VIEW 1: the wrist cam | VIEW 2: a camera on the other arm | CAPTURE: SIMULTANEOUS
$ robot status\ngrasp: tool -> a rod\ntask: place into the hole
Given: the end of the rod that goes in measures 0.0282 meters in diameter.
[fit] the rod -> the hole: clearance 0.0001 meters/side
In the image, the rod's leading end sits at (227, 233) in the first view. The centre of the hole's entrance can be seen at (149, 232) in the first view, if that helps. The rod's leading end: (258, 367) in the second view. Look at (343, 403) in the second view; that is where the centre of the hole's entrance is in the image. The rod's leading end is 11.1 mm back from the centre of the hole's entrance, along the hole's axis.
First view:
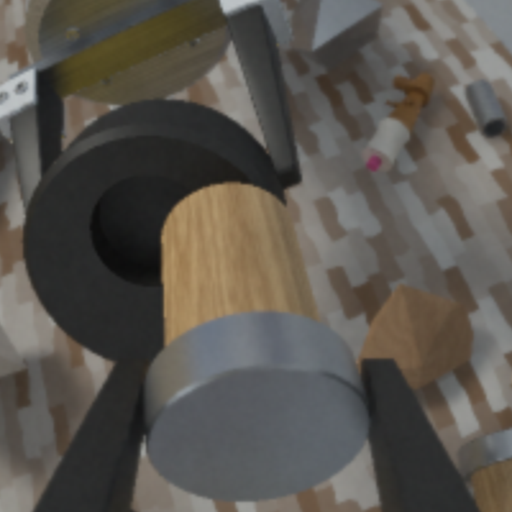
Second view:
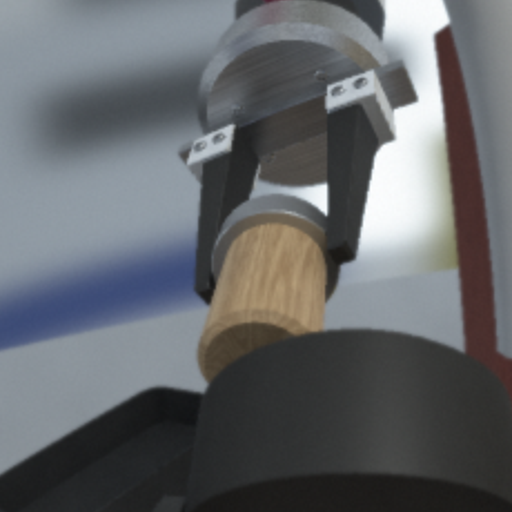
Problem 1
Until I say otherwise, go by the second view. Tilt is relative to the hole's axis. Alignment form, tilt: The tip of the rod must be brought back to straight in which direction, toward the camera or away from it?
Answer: The tip must be brought back 15° away from the camera.
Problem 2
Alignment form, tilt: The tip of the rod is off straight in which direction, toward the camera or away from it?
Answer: The tip is off straight by 15° toward the camera.
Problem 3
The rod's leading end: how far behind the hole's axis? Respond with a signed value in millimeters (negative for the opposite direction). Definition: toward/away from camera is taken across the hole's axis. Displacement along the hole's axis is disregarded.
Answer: 5.1
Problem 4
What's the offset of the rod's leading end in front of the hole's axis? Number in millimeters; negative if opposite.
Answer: -5.1
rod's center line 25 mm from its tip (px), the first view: (239, 313)
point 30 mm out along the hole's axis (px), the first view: (129, 293)
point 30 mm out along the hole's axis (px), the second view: (345, 293)
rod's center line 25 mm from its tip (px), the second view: (268, 305)
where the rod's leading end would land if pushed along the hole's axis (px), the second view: (253, 410)
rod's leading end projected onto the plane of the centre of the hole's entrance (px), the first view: (229, 214)
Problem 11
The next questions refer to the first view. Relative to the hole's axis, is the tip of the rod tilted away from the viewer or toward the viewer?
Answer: toward
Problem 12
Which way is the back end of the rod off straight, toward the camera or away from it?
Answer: Away from the camera, by 12°.
